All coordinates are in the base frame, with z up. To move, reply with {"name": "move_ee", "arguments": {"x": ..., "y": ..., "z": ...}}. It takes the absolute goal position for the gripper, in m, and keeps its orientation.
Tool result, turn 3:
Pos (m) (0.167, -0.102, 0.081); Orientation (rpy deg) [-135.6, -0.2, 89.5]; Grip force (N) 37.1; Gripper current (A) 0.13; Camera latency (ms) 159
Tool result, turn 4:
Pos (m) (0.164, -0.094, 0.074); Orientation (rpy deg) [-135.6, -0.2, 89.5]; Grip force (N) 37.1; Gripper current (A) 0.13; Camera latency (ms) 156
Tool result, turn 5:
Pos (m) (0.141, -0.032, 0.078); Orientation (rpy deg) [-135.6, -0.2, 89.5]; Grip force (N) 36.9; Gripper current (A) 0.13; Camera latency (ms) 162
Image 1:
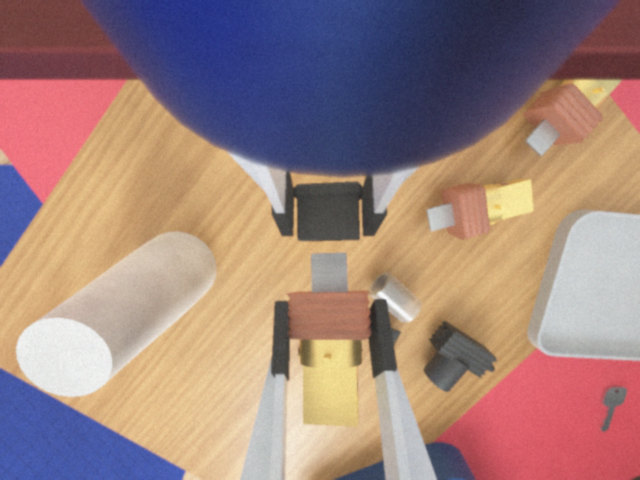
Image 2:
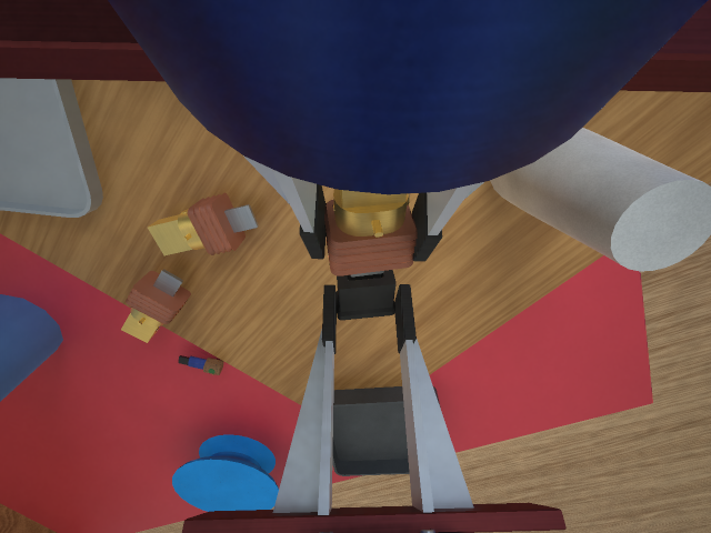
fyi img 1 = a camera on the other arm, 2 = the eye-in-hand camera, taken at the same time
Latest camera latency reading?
162 ms
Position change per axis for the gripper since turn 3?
(-0.026, 0.070, -0.003)
